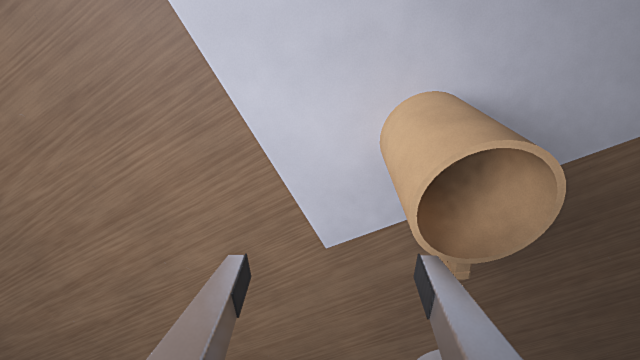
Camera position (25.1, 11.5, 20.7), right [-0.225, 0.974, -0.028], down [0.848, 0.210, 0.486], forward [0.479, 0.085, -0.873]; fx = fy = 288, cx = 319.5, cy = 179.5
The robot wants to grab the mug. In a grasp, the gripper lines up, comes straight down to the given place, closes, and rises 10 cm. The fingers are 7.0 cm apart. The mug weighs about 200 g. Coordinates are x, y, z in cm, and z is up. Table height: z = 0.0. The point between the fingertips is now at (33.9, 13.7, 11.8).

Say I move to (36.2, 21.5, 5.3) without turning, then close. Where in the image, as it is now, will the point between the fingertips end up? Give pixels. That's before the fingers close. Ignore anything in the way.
(433, 238)

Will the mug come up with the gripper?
Yes.

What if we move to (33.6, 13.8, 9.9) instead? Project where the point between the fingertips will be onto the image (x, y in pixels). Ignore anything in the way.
(334, 232)

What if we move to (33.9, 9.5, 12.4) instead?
(226, 257)

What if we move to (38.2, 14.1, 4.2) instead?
(321, 230)

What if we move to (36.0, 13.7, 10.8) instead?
(320, 280)
